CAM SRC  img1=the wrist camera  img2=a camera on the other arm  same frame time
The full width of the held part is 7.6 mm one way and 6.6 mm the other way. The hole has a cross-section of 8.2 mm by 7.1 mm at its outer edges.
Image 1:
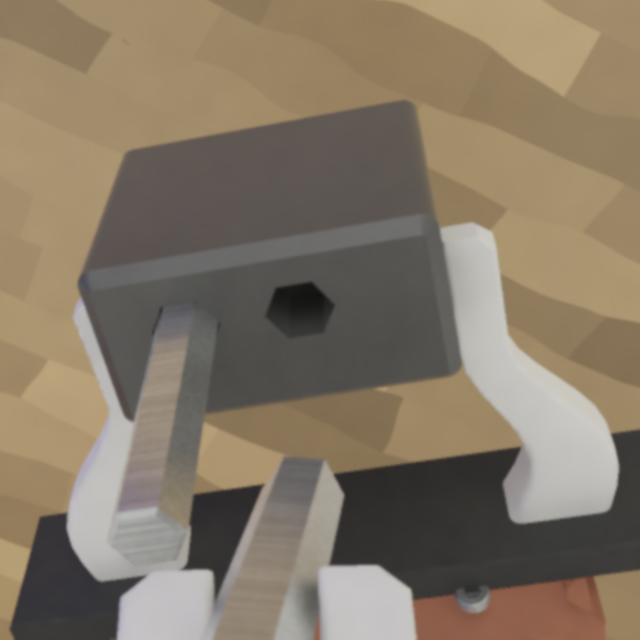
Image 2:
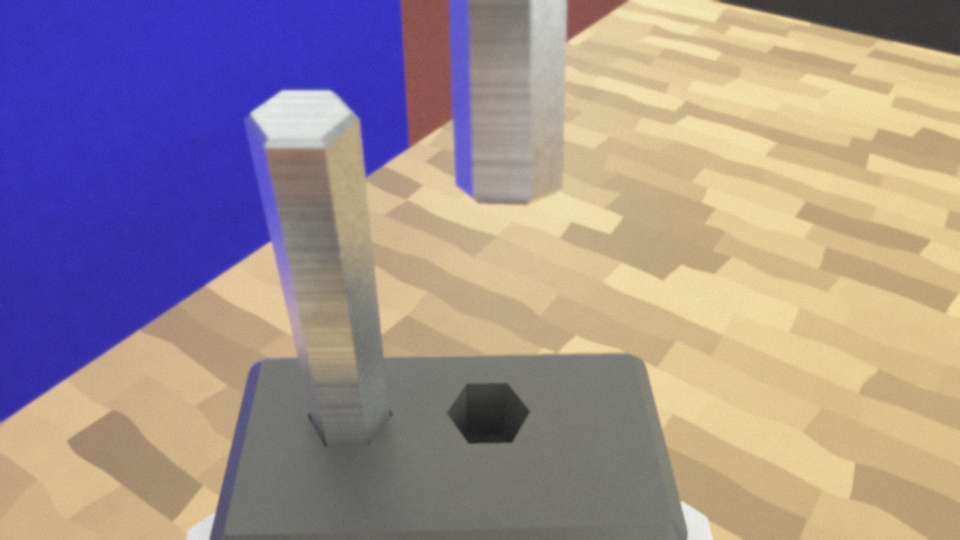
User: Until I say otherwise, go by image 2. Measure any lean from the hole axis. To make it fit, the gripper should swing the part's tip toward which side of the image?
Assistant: Left
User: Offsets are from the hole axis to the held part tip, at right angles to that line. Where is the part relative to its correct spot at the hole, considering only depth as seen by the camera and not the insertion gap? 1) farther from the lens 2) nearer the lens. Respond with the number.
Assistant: 2
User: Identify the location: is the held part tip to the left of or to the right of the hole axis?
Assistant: Right
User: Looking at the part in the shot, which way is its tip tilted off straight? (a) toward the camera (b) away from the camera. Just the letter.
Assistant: a
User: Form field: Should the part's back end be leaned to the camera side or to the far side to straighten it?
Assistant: The back end should be leaned 21° to the camera side.
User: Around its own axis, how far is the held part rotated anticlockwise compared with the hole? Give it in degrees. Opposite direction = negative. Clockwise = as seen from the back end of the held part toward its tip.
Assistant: -12
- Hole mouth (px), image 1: [299, 310]
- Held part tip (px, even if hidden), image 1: [303, 490]
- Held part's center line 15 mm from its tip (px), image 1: [281, 559]
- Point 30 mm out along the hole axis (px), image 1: [293, 493]
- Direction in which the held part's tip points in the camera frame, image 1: [0.12, -0.15, 0.98]
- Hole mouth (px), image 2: [488, 412]
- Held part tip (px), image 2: [508, 193]
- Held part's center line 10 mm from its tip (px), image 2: [507, 44]
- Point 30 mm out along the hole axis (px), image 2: [501, 155]
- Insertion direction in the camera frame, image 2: [-0.02, 0.73, 0.69]
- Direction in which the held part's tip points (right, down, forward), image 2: [0.02, 0.93, 0.37]
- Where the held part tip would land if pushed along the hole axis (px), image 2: [494, 426]
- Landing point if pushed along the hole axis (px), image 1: [307, 321]
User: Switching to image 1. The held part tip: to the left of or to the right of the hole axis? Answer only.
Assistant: Right
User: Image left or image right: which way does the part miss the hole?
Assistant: Image right
